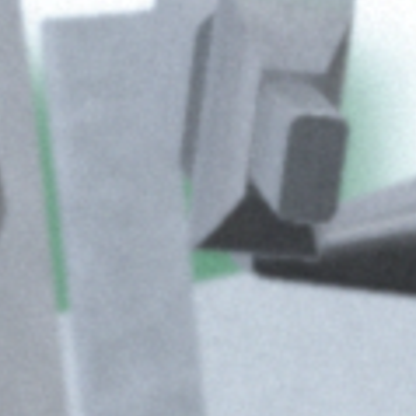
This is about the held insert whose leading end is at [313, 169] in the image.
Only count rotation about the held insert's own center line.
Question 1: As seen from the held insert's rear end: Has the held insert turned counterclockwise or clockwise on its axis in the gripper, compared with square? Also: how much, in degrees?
Counterclockwise, 15°

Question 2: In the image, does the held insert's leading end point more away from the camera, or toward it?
Toward

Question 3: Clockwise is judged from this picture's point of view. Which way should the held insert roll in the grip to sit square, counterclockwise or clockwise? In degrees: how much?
Counterclockwise, 15°
